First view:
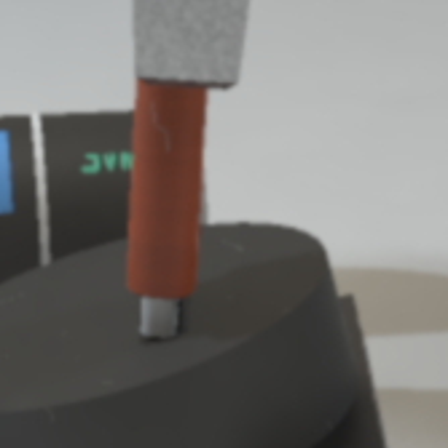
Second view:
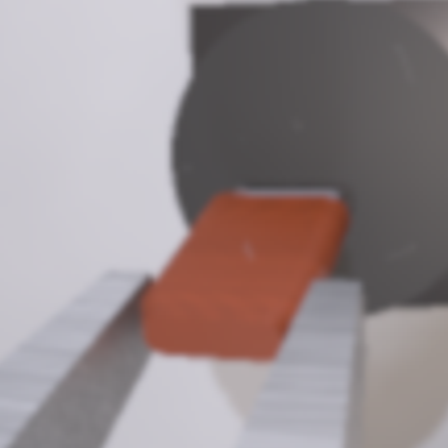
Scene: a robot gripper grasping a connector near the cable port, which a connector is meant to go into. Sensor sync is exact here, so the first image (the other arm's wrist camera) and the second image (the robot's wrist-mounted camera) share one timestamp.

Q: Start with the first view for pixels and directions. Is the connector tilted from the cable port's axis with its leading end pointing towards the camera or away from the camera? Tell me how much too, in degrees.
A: away, 4.8 degrees
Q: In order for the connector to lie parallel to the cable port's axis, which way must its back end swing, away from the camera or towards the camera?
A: away
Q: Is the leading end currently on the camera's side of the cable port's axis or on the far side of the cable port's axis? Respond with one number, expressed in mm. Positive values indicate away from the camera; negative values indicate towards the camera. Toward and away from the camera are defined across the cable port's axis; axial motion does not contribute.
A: -1
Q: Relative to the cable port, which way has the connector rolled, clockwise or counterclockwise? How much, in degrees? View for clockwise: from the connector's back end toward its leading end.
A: clockwise, 1.4 degrees
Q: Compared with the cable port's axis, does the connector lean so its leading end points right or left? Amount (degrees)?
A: left, 18.3 degrees
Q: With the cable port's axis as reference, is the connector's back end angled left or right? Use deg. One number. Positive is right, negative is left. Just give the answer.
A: 18.3
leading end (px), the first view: (161,307)
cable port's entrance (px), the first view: (165,310)
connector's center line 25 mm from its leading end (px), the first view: (171,122)
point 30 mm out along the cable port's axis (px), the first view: (99,93)
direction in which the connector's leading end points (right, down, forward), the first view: [-0.06, 0.90, 0.43]
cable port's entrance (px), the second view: (295,201)
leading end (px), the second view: (286,201)
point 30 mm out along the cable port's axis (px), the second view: (255,219)
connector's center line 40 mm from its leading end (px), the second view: (225,312)
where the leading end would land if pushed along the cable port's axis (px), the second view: (287,200)
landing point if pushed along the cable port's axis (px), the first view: (163,314)
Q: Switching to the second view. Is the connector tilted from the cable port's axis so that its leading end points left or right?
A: right
